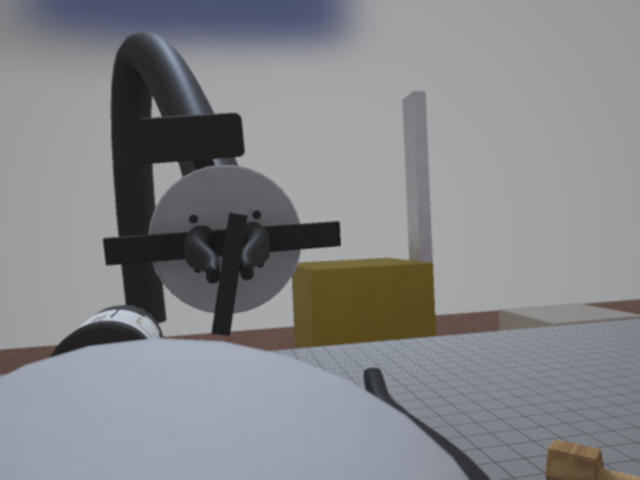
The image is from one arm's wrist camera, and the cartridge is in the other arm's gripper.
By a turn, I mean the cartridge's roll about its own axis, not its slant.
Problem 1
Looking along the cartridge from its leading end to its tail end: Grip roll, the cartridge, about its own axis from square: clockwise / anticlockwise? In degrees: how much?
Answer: 13° clockwise

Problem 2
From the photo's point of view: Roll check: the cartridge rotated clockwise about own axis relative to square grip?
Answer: yes
